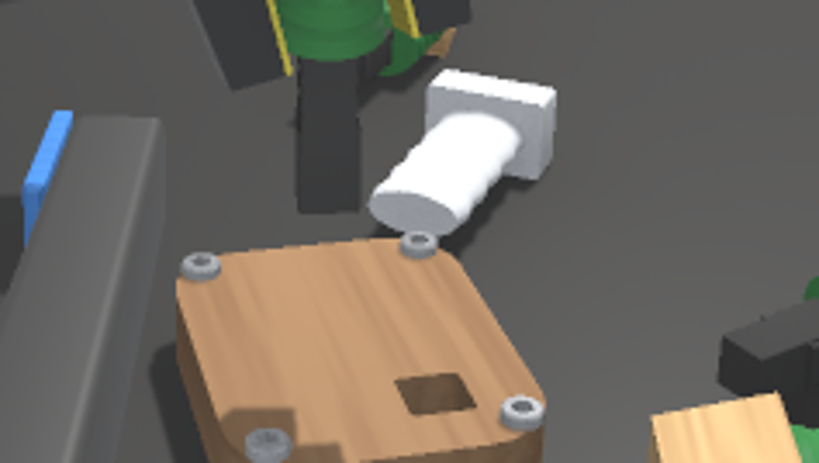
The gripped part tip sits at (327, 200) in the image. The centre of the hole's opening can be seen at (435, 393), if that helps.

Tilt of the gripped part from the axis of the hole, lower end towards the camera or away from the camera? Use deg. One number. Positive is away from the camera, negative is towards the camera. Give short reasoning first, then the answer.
If it were straight, the gripped part would be seen about 63° from end-on
It's seen about 64° from end-on
Its top leans 64 - 63 = 1° away from the camera, so its lower end points towards the camera
Answer: -1

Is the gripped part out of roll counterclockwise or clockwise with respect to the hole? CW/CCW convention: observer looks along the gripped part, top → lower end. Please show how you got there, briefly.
Across its lower end, its midline runs from (298, 201) to (356, 199)
Matched to the hole, that would run from (298, 203) to (355, 197)
So it's rolled about 10° clockwise
Answer: clockwise

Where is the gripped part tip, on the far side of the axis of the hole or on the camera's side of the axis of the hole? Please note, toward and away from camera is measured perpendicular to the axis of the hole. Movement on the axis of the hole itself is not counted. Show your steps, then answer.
Lower end at (327, 200), hole at (435, 393)
Gap along the axis ≈ 29.1 mm
Pushed straight in, it lands at (323, 369)
Its miss has a component of 20.0 px away from the camera
Scale that way ≈ 3.53 px/mm
Offset = 20.0 / 3.53 = 5.7 mm
Answer: far side

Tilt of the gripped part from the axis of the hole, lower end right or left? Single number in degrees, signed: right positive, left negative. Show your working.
Lower end at (327, 200)
30 mm back along its center line: (327, 12)
If it were straight, that would be at (331, 13)
The difference has a component of 4.5 px left
At about 6.93 px/mm, that's 4.5 / 6.93 = 0.6 mm
Its top leans asin(0.6 / 30) = 1° that way, so its lower end points right
Answer: 1
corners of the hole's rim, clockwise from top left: (392, 379), (457, 371), (478, 408), (411, 416)
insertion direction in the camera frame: [-0.03, 0.94, 0.34]
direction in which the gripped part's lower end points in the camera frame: [-0.01, 0.94, 0.33]
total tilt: 1 degree
